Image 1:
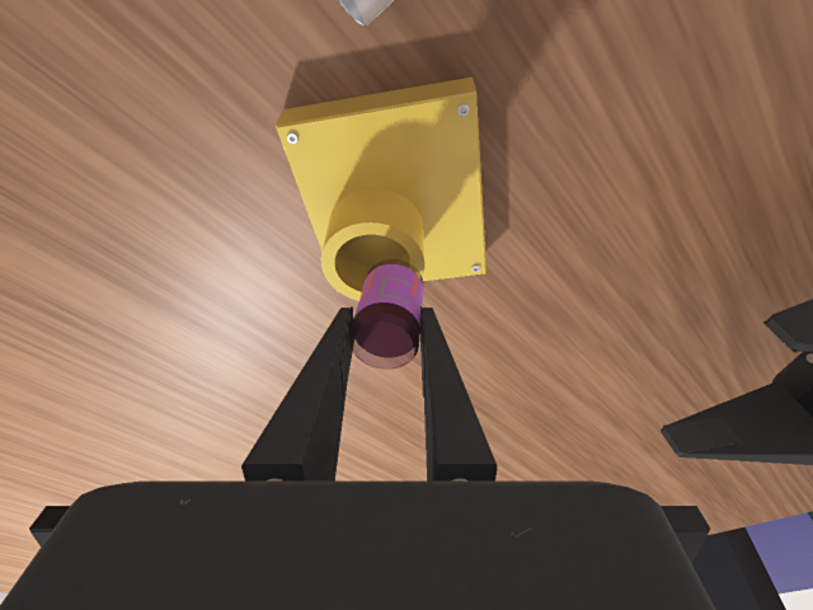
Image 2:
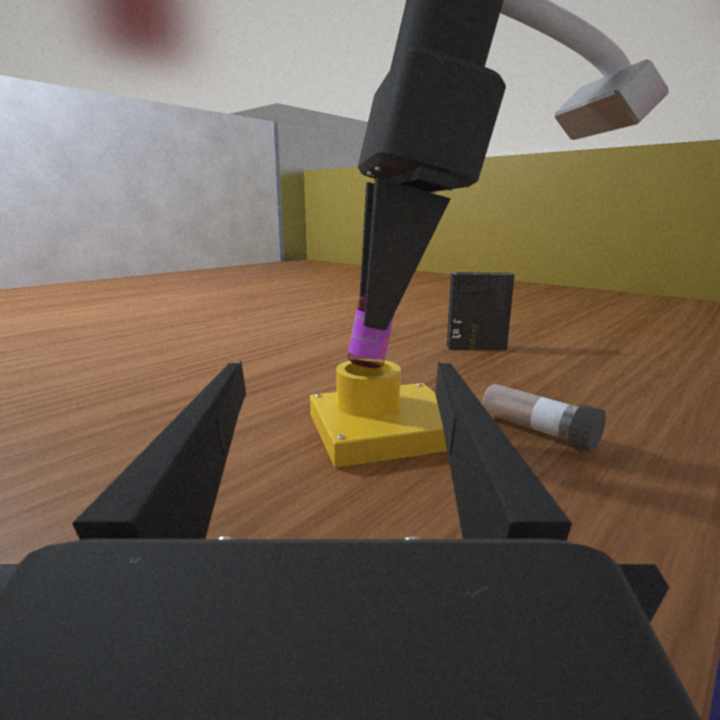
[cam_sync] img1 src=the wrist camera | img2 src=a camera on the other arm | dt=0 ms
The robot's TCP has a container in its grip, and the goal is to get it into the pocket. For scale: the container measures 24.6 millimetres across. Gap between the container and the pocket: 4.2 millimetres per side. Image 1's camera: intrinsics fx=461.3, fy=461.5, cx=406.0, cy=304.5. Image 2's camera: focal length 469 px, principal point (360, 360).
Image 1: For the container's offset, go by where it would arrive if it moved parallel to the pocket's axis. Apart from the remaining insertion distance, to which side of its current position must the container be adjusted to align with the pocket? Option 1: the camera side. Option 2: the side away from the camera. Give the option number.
1

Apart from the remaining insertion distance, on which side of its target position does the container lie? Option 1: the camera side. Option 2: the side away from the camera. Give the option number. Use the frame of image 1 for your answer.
2

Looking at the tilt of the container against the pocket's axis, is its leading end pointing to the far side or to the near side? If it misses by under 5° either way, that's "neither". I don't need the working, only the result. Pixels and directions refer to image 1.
far side

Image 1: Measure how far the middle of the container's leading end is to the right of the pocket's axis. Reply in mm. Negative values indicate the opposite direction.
10

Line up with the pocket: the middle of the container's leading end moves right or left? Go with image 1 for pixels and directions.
left

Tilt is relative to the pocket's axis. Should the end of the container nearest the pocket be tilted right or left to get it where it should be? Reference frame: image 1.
left

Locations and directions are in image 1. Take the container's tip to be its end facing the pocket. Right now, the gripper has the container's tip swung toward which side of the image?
Right
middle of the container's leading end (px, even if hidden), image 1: (395, 282)
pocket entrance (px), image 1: (373, 266)
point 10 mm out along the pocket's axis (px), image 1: (371, 281)
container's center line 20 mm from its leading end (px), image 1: (390, 308)
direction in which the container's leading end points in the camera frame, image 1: [0.07, -0.54, 0.84]
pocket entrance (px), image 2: (368, 368)
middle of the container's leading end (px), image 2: (365, 363)
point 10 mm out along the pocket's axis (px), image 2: (368, 354)
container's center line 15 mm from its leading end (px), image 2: (369, 341)
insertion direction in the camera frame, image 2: [0.00, 0.95, 0.31]
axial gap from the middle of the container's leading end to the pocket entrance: 7 mm
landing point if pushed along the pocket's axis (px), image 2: (365, 373)
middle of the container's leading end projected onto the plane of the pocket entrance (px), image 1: (395, 272)

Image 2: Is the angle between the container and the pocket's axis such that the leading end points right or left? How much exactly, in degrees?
11° left
